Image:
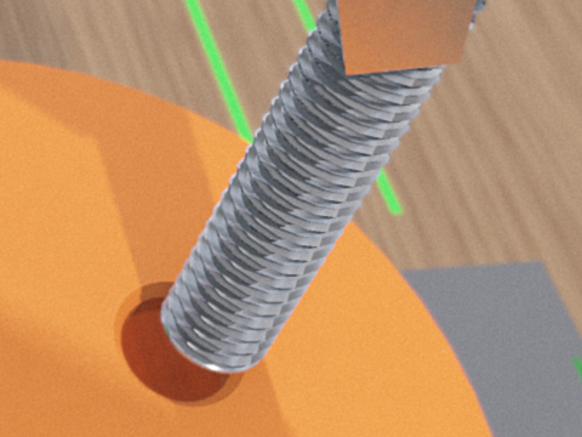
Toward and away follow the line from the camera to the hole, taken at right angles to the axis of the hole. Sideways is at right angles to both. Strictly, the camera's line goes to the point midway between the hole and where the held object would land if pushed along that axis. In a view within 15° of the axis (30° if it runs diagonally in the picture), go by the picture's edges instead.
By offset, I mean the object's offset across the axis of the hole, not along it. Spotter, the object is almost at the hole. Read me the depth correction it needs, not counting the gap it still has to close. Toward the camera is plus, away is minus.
+3.6 mm
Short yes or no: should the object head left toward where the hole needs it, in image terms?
Yes
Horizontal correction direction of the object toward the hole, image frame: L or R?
L
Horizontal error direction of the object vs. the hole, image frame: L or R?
R
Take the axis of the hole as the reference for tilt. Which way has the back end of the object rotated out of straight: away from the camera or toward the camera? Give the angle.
Away from the camera, 8°
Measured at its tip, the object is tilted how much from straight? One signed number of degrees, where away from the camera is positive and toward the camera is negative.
-8°
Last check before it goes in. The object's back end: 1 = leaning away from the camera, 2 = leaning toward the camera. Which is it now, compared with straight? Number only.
1
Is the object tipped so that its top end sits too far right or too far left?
left
